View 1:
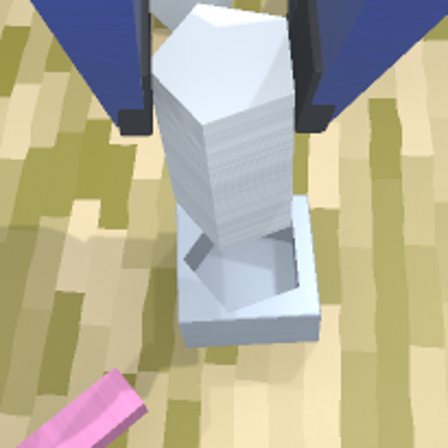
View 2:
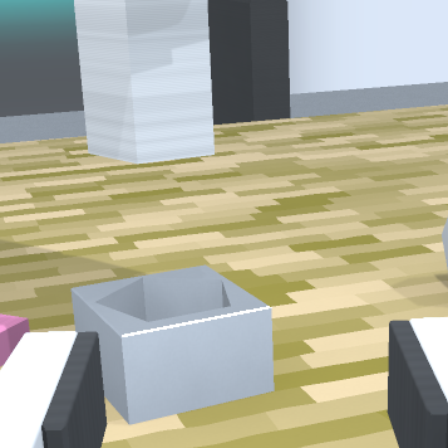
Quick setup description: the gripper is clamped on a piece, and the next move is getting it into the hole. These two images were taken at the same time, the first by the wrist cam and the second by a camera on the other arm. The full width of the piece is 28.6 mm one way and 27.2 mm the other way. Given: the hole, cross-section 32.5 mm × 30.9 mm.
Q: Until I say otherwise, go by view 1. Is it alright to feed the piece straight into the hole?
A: Yes. It's lined up and straight, so slide it straight in.
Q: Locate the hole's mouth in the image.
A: (245, 255)
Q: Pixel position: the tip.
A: (237, 195)
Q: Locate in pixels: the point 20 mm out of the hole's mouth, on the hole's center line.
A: (242, 222)
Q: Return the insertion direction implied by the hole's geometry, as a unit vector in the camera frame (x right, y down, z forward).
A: [0.11, 0.53, 0.84]
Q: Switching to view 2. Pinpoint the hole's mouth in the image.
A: (167, 296)
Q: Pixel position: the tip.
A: (156, 149)
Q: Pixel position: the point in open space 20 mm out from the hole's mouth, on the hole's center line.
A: (161, 213)
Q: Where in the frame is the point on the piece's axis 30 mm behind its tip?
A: (146, 7)
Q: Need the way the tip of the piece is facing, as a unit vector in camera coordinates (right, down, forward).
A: [0.02, 0.92, 0.39]
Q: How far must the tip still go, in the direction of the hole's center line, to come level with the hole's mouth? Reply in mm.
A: 34.3 mm
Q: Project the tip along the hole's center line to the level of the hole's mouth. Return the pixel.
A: (167, 295)
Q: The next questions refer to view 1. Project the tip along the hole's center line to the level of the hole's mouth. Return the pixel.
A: (243, 255)
